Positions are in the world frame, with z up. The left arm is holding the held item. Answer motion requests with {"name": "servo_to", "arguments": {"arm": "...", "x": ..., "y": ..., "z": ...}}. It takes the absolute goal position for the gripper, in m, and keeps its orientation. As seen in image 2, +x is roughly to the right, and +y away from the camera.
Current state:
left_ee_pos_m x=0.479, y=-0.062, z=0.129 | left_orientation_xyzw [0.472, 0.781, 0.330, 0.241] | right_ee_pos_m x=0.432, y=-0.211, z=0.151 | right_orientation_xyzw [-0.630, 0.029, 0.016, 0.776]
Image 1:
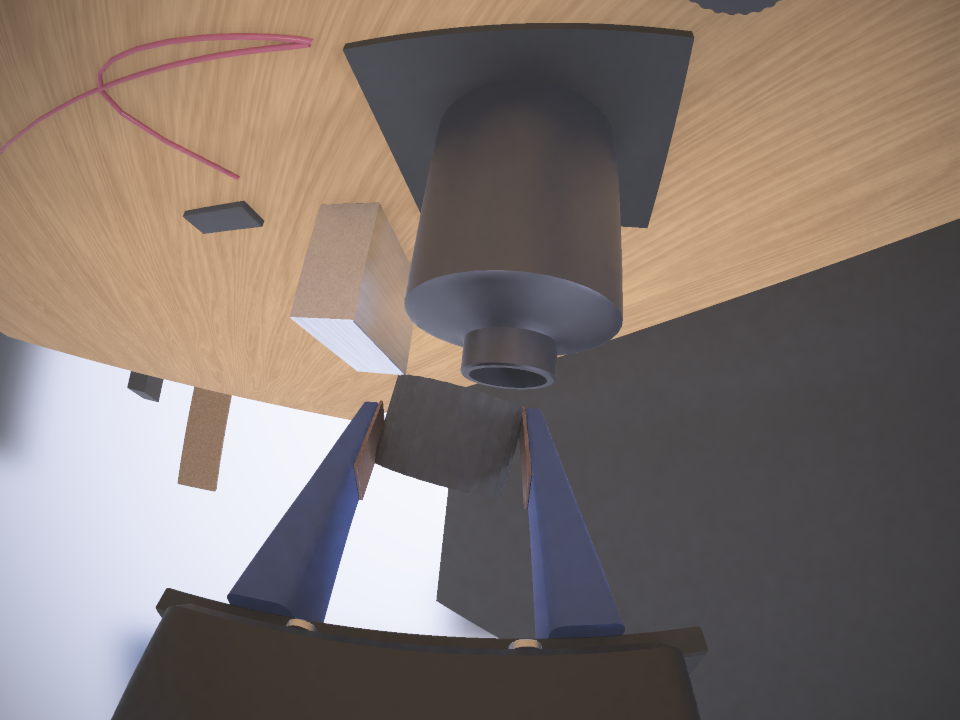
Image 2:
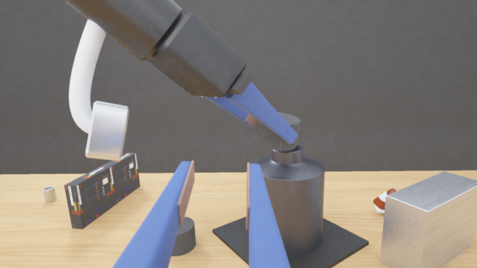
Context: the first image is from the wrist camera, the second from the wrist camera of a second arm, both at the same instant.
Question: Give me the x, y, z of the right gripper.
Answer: x=0.432, y=-0.211, z=0.151
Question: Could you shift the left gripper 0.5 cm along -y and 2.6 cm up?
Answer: {"name": "servo_to", "arguments": {"arm": "left", "x": 0.479, "y": -0.067, "z": 0.155}}
